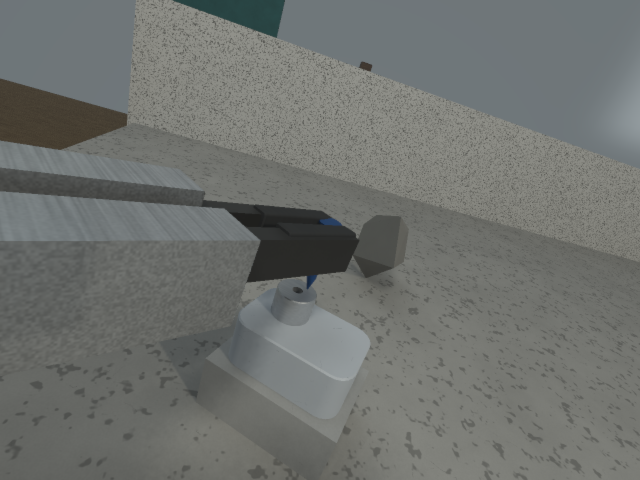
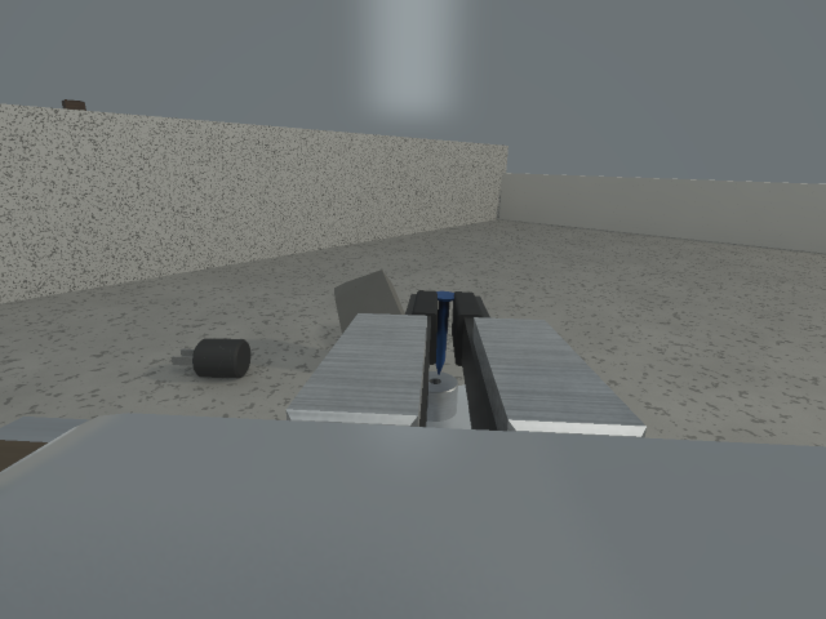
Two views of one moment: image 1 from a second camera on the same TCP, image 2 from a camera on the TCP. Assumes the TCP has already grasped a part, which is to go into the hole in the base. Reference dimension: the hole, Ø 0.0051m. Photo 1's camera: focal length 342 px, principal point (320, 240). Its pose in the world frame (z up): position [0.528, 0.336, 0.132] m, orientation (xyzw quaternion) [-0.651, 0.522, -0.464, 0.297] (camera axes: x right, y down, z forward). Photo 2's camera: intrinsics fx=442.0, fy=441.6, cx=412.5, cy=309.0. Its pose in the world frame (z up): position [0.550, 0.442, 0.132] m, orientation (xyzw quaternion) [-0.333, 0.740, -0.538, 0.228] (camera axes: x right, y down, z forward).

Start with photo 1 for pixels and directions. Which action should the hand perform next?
Swing the part's top 2° away from the camera, pivoting on its tip. Shift the part 4 mm left and 3 mm towards the camera. Then push it straight in.
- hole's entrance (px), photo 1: (297, 290)
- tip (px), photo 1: (307, 288)
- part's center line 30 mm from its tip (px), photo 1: (326, 233)
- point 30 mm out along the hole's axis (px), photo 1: (316, 233)
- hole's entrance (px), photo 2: (435, 381)
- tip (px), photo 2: (438, 374)
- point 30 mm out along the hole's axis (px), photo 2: (438, 312)
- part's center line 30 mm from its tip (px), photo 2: (443, 308)
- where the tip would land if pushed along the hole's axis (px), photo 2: (438, 376)
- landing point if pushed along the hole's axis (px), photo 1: (307, 289)
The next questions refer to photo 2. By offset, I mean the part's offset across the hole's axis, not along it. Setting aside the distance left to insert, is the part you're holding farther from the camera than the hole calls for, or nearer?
Farther
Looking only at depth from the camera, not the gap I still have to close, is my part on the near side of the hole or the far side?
It's on the far side.
